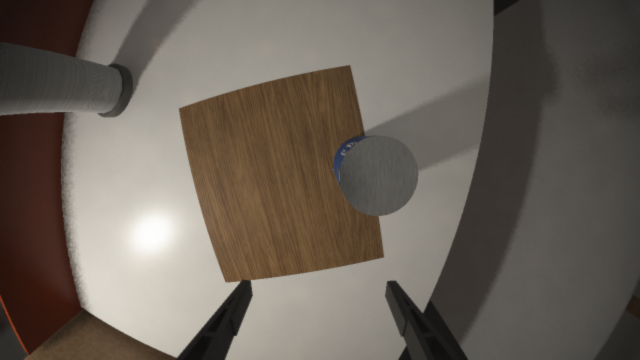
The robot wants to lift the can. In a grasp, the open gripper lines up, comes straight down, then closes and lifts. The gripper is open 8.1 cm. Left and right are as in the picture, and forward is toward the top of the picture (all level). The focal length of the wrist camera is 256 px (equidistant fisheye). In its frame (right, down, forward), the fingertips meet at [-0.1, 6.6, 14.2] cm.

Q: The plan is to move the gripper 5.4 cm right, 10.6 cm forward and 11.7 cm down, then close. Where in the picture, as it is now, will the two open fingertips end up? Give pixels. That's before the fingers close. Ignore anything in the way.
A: [333, 119] and [413, 122]

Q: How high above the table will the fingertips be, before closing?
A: 8.7 cm

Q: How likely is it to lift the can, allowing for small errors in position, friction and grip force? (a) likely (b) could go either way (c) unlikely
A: c

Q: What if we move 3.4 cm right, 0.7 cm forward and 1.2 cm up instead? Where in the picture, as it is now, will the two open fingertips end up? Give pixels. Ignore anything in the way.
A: [306, 292] and [445, 284]

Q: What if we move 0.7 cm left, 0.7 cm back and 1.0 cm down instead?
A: [246, 287] and [370, 289]

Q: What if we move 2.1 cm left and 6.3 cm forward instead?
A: [207, 185] and [356, 185]

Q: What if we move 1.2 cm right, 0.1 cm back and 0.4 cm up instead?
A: [269, 294] and [405, 292]

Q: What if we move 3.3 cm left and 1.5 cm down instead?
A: [211, 272] and [330, 278]

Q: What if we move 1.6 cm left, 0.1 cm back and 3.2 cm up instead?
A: [209, 318] and [368, 326]

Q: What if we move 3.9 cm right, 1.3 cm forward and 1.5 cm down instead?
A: [316, 260] and [436, 255]
